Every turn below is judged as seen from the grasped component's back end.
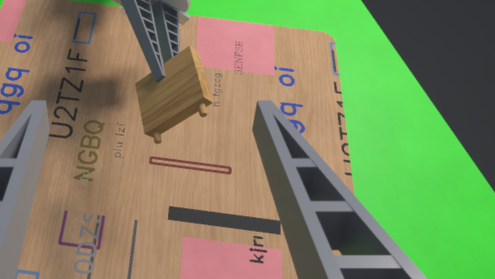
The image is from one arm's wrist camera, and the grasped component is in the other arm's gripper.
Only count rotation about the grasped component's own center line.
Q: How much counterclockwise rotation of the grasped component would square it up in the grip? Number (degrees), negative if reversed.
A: -7
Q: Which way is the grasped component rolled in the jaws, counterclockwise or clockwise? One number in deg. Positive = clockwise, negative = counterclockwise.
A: -7
